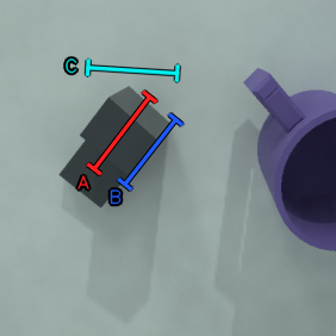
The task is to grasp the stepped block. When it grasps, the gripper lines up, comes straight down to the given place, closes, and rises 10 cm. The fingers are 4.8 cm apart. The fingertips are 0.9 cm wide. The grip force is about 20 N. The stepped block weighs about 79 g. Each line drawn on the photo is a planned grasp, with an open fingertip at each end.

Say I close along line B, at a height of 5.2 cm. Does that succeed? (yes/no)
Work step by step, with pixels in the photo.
Open fingertips: (124, 184) and (175, 119)
Way in: clear.
The fingers overlap it by 2.1 cm from their tips.
Width at the pads: 2.5 cm
Once gripped, the pads press on it head-on.
Weight: about 79 g
Center of mass: (121, 139), 1.9 cm horizontally from the middle of where it's gripped
The pads can hold that.
Answer: yes
